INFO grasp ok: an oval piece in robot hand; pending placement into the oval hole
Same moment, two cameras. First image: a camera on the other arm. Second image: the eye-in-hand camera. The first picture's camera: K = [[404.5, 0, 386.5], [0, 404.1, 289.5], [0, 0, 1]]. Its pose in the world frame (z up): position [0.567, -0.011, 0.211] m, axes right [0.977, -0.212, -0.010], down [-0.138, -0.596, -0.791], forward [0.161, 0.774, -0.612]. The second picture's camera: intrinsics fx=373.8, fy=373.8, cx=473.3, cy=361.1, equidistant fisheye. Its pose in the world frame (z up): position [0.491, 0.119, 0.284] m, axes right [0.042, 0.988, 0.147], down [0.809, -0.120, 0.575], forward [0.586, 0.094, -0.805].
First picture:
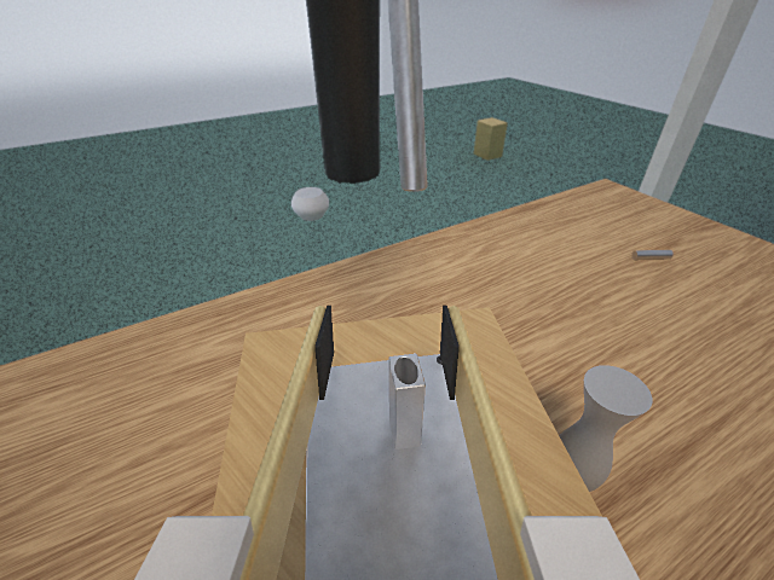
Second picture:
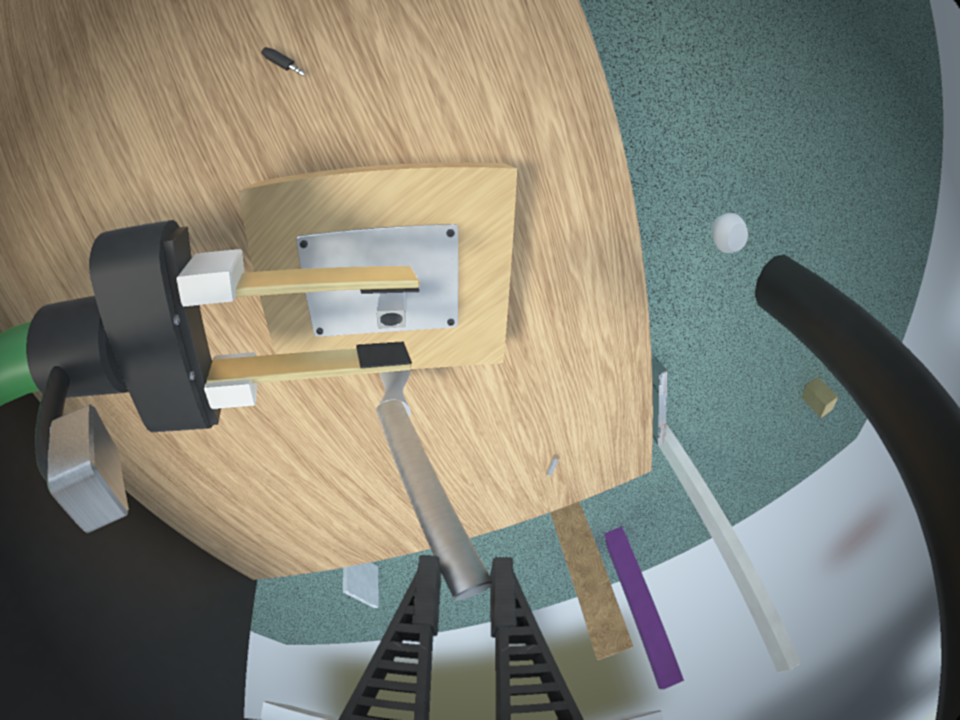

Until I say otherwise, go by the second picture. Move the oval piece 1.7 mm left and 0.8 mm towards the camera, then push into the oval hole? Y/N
No. Swing the oval piece's tail end 15.5 degrees left and 4.7 degrees away from the camera, pivoting on its tip. Then make that move, and push it straight in.

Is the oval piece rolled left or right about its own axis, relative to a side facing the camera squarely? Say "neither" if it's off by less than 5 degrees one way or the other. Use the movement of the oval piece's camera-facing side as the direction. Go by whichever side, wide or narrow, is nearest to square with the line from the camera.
right

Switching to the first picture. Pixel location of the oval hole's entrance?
[406, 370]

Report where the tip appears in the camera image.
[414, 188]

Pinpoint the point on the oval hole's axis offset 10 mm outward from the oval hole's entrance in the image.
[406, 352]

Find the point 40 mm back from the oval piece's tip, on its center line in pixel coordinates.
[404, 27]

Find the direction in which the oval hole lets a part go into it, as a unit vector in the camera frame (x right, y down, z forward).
[0.01, 0.79, 0.61]

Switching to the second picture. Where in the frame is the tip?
[389, 406]

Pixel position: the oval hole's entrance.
[391, 319]

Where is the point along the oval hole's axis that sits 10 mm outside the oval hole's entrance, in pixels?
[390, 327]

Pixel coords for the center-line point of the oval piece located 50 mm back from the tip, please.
[426, 493]

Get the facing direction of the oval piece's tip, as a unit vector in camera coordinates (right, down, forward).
[-0.41, -0.50, 0.76]

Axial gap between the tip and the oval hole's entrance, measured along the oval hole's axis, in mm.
76.5 mm

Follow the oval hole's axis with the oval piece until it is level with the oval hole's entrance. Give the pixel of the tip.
[393, 320]

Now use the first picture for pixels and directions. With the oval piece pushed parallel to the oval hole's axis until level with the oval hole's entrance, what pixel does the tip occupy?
[408, 366]
